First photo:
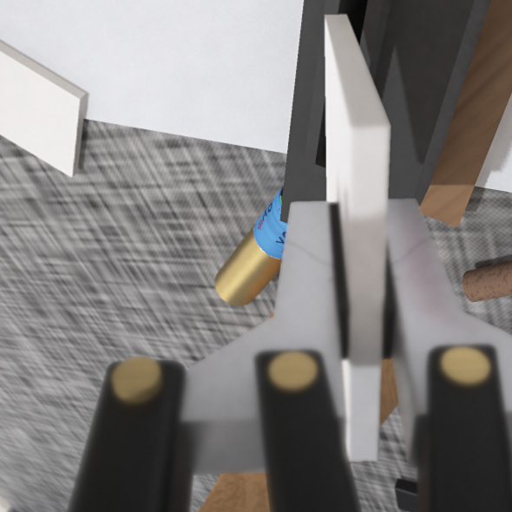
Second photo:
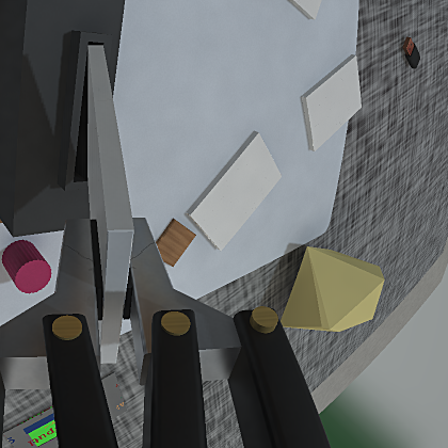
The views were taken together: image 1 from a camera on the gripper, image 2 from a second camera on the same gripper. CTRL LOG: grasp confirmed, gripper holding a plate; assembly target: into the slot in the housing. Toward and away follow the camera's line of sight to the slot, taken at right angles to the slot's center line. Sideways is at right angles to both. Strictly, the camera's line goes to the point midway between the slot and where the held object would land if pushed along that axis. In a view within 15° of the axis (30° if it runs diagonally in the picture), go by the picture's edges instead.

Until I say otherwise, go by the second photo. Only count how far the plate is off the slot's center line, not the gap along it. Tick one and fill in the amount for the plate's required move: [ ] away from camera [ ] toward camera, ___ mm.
Away from camera, 5.1 mm

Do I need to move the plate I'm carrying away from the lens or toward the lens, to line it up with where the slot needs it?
I need to move it away from the lens.

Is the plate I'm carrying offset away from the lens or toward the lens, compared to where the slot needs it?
It's offset toward the lens.

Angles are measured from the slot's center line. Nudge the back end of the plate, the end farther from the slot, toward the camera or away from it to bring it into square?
Away from it

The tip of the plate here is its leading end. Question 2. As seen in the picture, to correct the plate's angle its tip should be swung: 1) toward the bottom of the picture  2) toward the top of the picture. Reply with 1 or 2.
1

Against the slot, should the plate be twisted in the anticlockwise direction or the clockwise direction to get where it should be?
clockwise

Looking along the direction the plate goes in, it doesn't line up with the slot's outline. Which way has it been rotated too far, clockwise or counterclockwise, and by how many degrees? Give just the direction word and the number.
counterclockwise 12

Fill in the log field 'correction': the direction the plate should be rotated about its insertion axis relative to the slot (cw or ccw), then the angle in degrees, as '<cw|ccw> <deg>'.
cw 12
